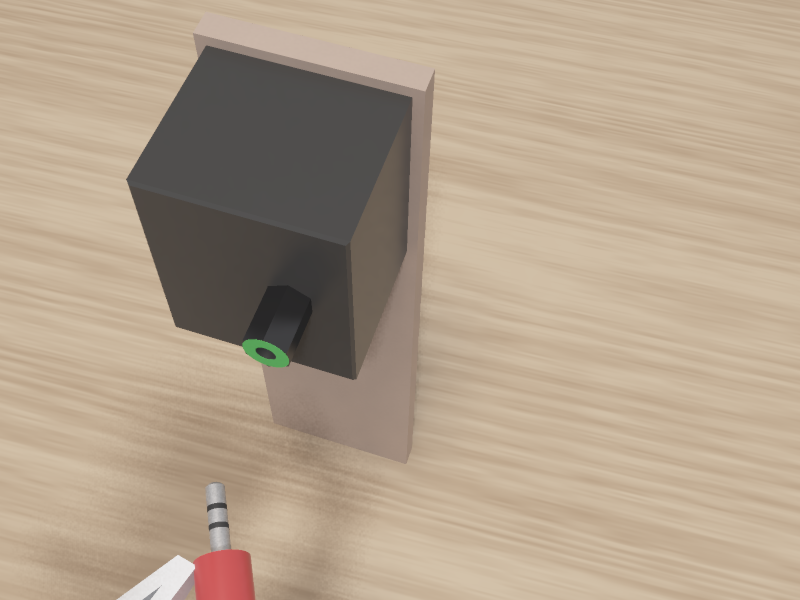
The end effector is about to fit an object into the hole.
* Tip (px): [214, 484]
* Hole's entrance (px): [265, 353]
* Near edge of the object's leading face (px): [215, 481]
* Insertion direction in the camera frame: [0.31, -0.80, 0.51]
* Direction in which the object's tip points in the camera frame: [-0.18, -0.83, 0.52]
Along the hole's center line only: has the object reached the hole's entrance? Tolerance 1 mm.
No
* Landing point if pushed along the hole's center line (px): [271, 358]
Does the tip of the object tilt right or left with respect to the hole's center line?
Left
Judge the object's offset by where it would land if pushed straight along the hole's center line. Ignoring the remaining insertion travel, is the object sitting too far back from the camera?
Yes.
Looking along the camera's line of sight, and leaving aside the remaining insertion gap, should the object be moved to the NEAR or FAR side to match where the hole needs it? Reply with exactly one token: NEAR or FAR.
NEAR
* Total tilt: 29°
